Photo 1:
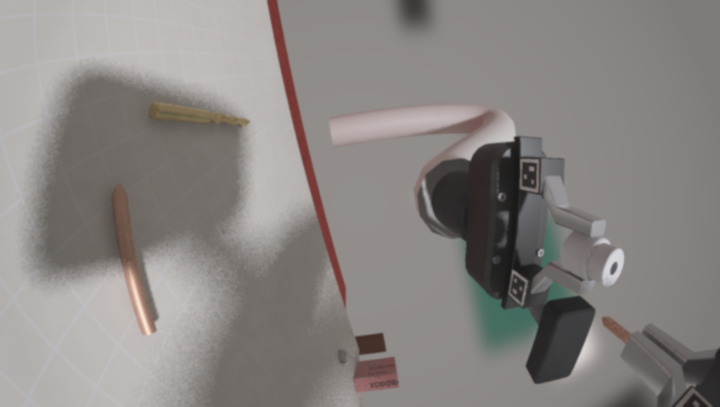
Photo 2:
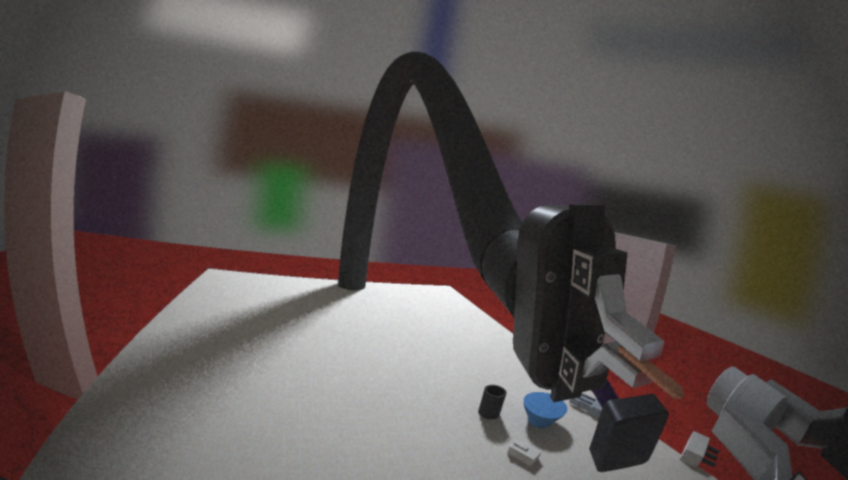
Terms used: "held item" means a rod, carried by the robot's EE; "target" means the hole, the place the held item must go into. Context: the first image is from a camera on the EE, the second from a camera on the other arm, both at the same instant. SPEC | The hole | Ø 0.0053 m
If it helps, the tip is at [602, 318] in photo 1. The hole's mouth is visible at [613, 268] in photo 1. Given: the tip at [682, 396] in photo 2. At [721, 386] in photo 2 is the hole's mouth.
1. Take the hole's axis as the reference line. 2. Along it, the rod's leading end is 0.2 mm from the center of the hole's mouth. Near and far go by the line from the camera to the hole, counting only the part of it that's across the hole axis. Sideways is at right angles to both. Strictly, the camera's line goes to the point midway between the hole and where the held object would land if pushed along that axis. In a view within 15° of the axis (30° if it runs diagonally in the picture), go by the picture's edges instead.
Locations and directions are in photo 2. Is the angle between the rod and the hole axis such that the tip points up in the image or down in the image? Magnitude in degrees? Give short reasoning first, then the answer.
Tip at [682, 396]
30 mm back along its center line: [628, 352]
If it were straight, that would be at [630, 349]
The difference has a component of 3.3 px down in the image
At about 2.89 px/mm, that's 3.3 / 2.89 = 1.1 mm
Its tail end leans asin(1.1 / 30) = 2° that way, so its tip points up in the image
Answer: Up, 2°
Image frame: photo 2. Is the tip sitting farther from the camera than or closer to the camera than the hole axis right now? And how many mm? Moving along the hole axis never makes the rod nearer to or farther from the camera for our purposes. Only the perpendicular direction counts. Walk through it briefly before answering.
Photo 2: tip at [682, 396], hole at [721, 386]
Photo 1: tip at [602, 318], hole at [613, 268]
Let g be the gap along the axis, d the offset away from photo 2's camera, and s the offset downward in photo 2
s ≈ 9.7 mm
In photo 2 it looks 8.3 mm out along the axis: 0.91 g - 0.41 d + 0.02 s = 8.3
In photo 1 it looks 19.2 mm across the axis (down is positive): -0.58 d + 0.82 s = 19.2
Solving: g = 0.2 mm, d = -19.4 mm
Answer: Closer, 19.4 mm
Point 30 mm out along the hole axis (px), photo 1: [676, 300]
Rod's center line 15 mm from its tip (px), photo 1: [626, 337]
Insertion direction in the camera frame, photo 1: [-0.04, -0.16, 0.99]
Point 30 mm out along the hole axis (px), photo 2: [670, 347]
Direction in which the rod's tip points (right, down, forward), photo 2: [0.04, 0.15, -0.99]
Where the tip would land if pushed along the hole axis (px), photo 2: [682, 396]
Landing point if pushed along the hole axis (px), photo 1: [602, 317]
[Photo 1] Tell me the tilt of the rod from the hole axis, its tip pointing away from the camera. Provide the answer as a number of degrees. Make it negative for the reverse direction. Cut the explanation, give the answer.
+1
